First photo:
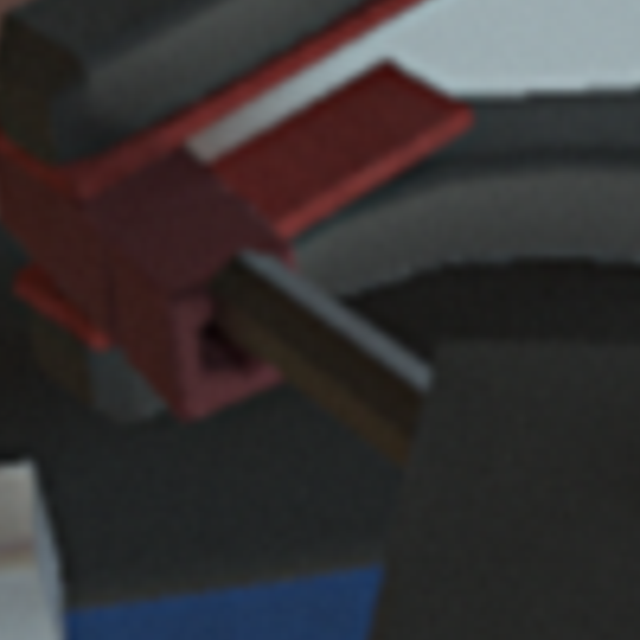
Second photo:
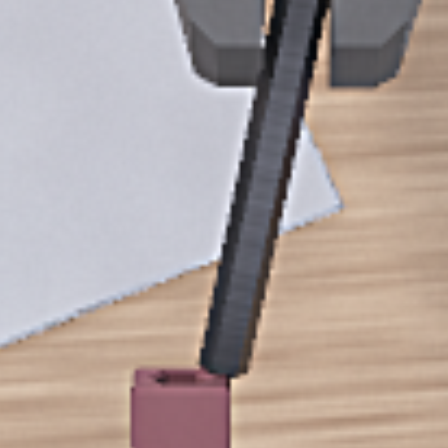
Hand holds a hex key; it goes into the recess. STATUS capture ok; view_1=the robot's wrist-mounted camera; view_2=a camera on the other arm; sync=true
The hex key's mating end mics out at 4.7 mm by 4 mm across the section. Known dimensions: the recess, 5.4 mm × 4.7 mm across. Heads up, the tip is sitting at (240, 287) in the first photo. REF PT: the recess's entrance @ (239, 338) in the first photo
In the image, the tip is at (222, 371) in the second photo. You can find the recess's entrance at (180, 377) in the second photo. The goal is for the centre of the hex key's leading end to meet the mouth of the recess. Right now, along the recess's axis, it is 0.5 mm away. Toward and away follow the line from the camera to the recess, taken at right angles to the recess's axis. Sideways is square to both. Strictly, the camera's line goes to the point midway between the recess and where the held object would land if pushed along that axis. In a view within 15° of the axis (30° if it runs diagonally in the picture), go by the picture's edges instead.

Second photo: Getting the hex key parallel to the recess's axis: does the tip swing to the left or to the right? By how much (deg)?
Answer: 11.3 deg right

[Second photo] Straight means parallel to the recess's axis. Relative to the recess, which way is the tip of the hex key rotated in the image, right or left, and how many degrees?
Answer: Left, 11.3 degrees

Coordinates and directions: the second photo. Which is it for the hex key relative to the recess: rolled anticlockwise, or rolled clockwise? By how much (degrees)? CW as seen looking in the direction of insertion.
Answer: 0.2 deg anticlockwise

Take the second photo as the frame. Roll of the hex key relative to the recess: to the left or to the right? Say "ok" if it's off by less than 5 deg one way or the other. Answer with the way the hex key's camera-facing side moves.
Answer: ok

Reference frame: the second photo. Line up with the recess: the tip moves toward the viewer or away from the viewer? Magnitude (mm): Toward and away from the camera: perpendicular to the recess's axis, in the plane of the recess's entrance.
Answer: 0.1 mm away

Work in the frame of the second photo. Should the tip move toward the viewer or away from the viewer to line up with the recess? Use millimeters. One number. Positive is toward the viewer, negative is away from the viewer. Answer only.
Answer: -0.1
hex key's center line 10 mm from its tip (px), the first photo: (332, 356)
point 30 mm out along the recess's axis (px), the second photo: (180, 39)
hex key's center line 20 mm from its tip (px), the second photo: (268, 155)
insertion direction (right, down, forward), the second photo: [0.00, 0.96, 0.26]
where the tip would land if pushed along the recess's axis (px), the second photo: (222, 377)
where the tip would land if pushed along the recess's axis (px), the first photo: (235, 282)
